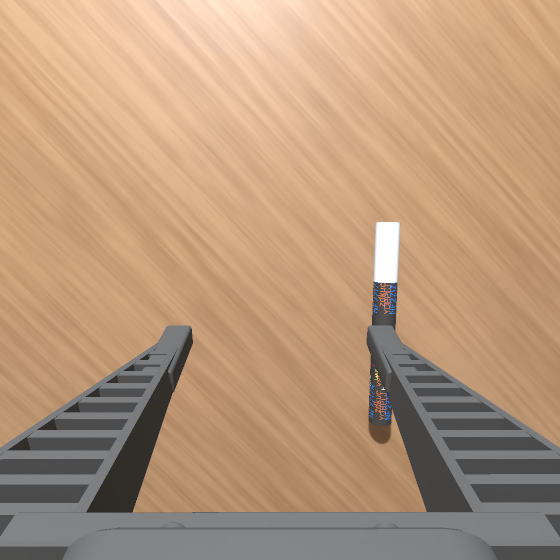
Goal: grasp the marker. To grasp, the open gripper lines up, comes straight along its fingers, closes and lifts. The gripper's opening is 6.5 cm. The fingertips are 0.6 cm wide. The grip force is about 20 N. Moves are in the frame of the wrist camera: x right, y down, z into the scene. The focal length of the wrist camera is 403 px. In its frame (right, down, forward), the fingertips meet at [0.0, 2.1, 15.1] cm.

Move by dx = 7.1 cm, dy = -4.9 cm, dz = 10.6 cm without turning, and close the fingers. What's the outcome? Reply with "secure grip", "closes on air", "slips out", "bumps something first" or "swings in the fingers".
closes on air
